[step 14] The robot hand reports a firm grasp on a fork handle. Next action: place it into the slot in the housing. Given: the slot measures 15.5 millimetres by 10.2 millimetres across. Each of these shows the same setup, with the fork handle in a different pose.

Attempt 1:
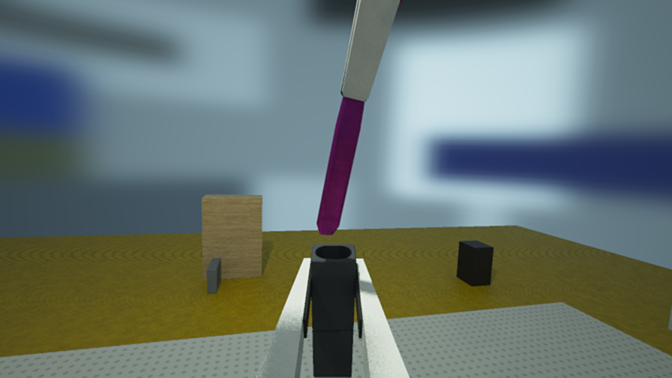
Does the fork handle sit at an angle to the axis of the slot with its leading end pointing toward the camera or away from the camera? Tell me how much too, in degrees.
Toward, 4 degrees

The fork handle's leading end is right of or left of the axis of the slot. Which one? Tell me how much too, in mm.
Left, 3.1 mm

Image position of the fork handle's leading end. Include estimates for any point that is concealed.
(326, 233)

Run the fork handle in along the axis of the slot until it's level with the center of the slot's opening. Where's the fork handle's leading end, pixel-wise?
(326, 255)

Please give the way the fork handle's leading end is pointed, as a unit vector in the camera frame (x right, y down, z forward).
[-0.20, 0.94, 0.29]

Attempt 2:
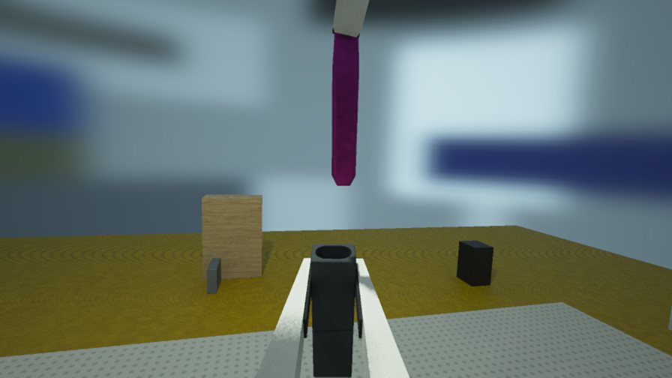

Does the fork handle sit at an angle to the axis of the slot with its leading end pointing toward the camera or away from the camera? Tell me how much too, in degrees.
0 degrees

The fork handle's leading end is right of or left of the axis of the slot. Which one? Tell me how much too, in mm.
Right, 3.7 mm

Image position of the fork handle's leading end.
(343, 184)

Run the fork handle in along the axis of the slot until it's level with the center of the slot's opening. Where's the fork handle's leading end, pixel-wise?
(342, 248)

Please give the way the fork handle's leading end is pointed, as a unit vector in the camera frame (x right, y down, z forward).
[-0.01, 0.93, 0.36]

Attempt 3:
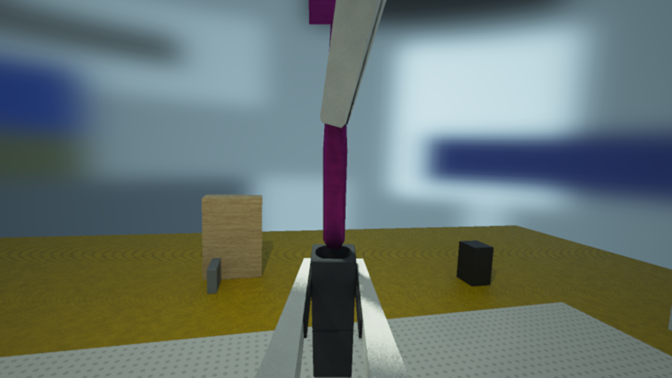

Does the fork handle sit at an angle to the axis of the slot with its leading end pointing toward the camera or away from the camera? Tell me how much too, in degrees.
0 degrees

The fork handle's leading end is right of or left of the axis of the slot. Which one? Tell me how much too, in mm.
Right, 0.1 mm

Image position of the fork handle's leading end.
(333, 247)

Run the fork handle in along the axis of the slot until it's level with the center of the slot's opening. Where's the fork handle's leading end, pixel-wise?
(333, 247)

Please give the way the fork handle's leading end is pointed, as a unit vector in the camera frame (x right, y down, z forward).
[-0.01, 0.93, 0.36]

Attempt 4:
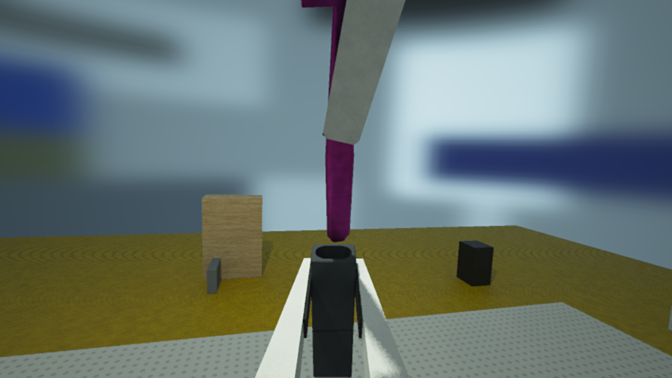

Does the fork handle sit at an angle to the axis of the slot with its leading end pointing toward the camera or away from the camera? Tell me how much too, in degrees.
Away, 22 degrees

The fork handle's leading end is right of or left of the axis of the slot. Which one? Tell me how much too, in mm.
Right, 1.9 mm

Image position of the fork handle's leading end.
(338, 239)

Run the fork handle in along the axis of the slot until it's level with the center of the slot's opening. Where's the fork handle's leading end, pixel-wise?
(338, 252)

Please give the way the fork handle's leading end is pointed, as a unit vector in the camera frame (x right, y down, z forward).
[-0.01, 0.73, 0.68]

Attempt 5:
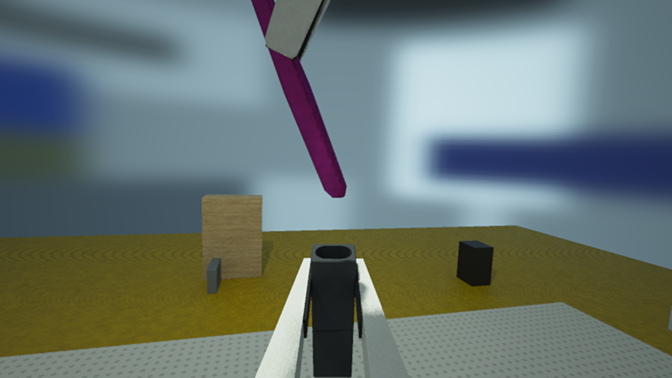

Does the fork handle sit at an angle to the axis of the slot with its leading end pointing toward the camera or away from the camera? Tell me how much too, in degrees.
Away, 12 degrees

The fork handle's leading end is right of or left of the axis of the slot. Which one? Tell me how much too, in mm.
Right, 1.8 mm

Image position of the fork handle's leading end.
(338, 195)

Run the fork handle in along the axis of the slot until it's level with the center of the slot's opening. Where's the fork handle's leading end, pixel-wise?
(337, 253)

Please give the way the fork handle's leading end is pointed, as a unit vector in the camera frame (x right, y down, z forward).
[0.31, 0.79, 0.52]

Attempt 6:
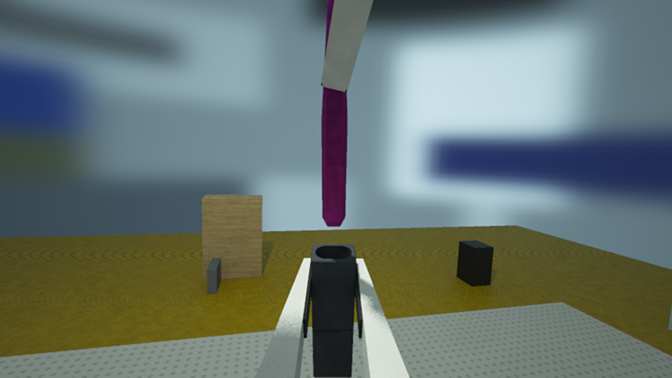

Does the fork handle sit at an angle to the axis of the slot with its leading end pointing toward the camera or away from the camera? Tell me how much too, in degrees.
0 degrees

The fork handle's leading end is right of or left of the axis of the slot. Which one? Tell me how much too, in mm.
0.0 mm

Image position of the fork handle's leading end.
(333, 225)

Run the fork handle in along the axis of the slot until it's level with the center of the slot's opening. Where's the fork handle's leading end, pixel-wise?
(333, 252)

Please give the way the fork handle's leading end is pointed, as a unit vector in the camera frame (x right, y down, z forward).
[-0.01, 0.93, 0.36]

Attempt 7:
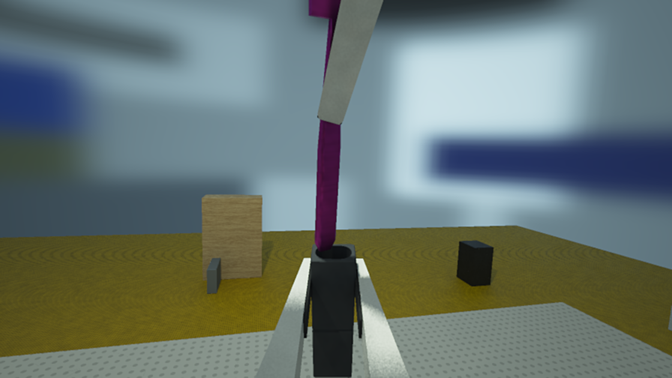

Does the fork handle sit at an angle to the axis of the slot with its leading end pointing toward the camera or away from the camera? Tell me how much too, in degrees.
Toward, 2 degrees

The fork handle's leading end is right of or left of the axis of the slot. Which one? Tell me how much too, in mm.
Left, 3.7 mm

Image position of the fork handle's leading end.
(324, 249)

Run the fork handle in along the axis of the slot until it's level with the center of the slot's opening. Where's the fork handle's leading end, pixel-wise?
(324, 252)

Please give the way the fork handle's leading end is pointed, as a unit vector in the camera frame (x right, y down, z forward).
[-0.05, 0.94, 0.33]

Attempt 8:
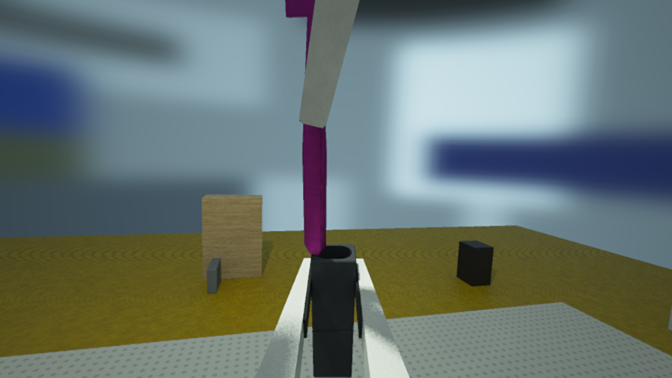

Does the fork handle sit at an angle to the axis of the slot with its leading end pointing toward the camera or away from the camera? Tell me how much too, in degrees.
0 degrees

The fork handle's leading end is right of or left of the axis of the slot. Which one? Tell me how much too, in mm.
Left, 7.7 mm

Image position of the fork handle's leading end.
(315, 252)

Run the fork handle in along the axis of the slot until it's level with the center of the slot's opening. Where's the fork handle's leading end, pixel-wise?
(315, 255)

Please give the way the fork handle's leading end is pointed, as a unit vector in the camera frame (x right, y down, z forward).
[-0.02, 0.93, 0.37]
